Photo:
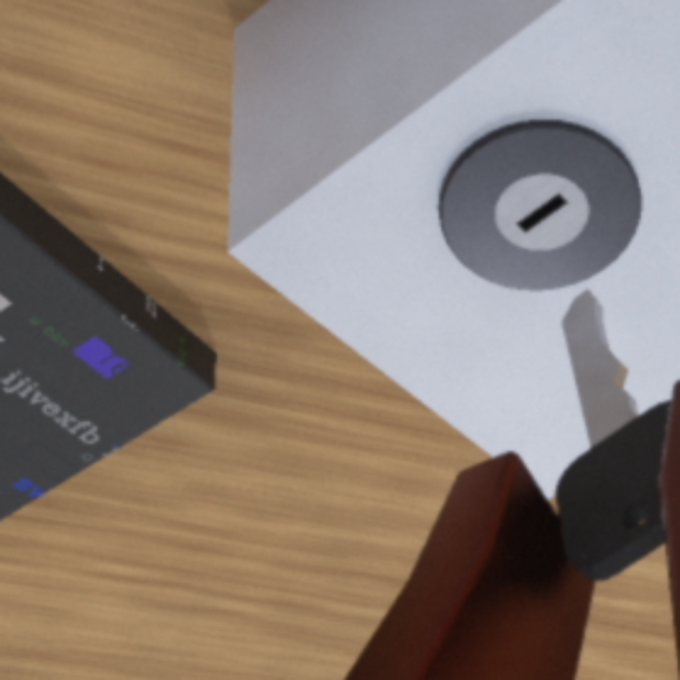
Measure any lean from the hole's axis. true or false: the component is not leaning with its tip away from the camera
false
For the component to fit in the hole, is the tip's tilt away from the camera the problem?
Yes
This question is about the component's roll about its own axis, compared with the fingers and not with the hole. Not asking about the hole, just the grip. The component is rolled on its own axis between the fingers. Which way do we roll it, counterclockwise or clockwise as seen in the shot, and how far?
Clockwise, 7°
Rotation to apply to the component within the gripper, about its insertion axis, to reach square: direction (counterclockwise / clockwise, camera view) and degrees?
clockwise, 7°
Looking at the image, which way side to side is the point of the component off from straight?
Left
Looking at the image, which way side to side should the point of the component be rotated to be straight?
Right
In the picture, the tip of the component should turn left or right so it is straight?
right
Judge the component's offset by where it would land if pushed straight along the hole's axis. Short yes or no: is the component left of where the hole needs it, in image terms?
No
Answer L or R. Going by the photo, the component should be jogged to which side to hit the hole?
L
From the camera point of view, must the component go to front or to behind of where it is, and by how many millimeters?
To behind, 5.1 mm
